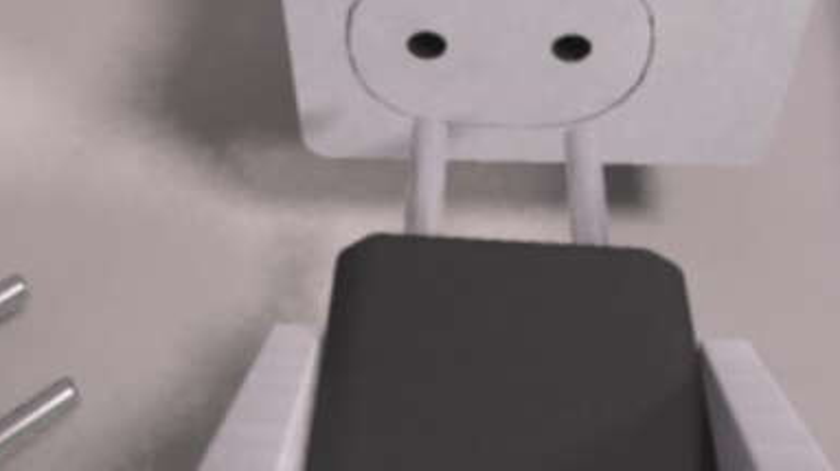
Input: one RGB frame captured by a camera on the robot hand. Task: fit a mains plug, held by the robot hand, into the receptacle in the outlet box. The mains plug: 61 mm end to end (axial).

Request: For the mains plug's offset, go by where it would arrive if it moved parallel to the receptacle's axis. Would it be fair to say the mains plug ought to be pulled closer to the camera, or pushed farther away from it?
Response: pulled

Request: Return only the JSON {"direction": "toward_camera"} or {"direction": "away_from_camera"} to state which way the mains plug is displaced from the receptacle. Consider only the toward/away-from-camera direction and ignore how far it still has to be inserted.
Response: {"direction": "away_from_camera"}

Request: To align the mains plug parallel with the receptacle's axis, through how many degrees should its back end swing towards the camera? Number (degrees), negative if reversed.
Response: 0

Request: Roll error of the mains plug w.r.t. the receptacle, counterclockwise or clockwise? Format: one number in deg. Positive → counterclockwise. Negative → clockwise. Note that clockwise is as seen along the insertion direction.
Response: -4

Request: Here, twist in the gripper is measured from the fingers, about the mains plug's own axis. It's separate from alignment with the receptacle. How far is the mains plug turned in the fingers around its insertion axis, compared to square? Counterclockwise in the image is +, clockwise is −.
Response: -2°

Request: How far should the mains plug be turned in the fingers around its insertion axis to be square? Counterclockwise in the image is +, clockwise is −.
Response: 2°
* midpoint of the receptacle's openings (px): [499, 46]
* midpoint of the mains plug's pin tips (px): [505, 129]
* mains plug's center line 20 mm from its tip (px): [507, 279]
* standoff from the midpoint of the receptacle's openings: 9.4 mm
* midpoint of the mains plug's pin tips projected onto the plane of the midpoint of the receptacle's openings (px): [504, 72]
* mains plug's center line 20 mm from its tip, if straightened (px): [507, 279]
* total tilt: 0°
